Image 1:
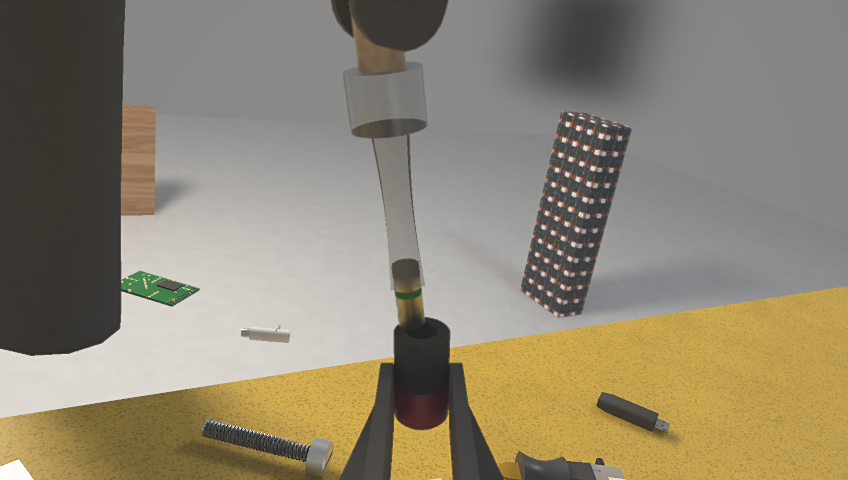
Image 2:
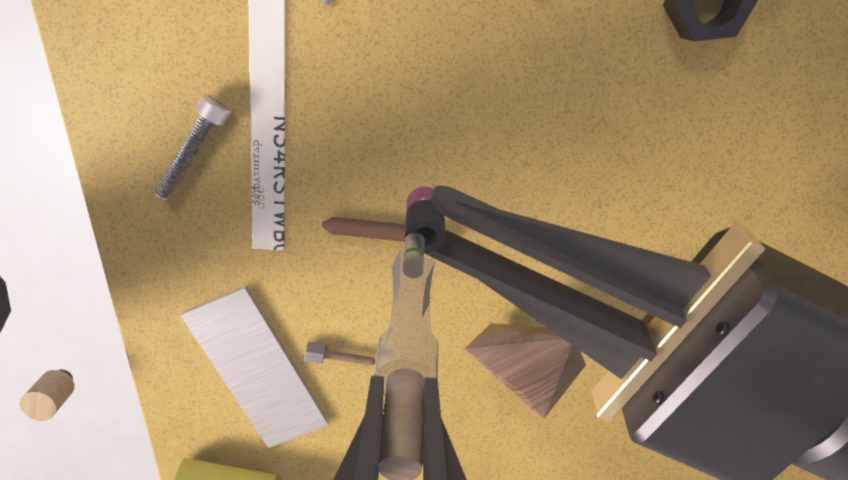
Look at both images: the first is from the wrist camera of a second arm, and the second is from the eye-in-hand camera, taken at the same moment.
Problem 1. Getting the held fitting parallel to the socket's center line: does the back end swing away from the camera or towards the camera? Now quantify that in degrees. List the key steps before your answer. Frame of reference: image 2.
Leading end at (415, 240)
50 mm back along its center line: (407, 358)
If it were straight, that would be at (413, 344)
The difference has a component of 14.8 px away from the camera
At about 3.07 px/mm, that's 14.8 / 3.07 = 4.8 mm
Its back end leans asin(4.8 / 50) = 6° that way, so its leading end points towards the camera
So: towards, 6°
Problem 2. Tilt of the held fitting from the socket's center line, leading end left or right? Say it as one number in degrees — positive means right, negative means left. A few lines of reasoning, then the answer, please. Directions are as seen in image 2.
Leading end at (415, 240)
50 mm back along its center line: (407, 358)
If it were straight, that would be at (413, 344)
The difference has a component of 6.0 px left
At about 4.0 px/mm, that's 6.0 / 4.0 = 1.5 mm
Its back end leans asin(1.5 / 50) = 2° that way, so its leading end points right
So: 2
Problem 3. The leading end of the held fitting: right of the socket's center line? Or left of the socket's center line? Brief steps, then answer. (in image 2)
Leading end at (415, 240), socket at (425, 236)
Gap along the axis ≈ 0.4 mm
Pushed straight in, it lands at (415, 239)
Its miss has a component of 10.4 px left
Scale that way ≈ 3.16 px/mm
Offset = 10.4 / 3.16 = 3.3 mm
So: left
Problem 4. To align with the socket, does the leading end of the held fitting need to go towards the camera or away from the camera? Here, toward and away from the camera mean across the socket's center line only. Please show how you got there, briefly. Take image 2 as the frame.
Image 2: leading end at (415, 240), socket at (425, 236)
Image 1: leading end at (411, 322), socket at (421, 330)
Let g be the gap along the axis, d the offset away from image 2's camera, and s the offset to the right in image 2
s ≈ -3.3 mm
In image 2 it looks 1.0 mm out along the axis: 0.51 g + 0.86 d + 0.01 s = 1.0
In image 1 it looks 1.7 mm out along the axis: 0.86 g - 0.23 d - 0.47 s = 1.7
Solving: g = 0.4 mm, d = 0.9 mm
So: towards
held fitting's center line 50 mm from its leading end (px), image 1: (386, 107)
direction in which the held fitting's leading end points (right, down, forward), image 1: [0.09, 0.91, 0.40]
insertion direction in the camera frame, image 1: [-0.01, 0.92, 0.39]
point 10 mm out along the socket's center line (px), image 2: (425, 253)
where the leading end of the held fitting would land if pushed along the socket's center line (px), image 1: (411, 324)
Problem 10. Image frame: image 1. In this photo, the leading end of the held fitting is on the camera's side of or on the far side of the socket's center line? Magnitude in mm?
far side, 2.6 mm
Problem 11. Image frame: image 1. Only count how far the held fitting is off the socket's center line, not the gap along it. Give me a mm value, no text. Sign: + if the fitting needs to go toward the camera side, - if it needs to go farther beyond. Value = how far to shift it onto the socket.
2.6
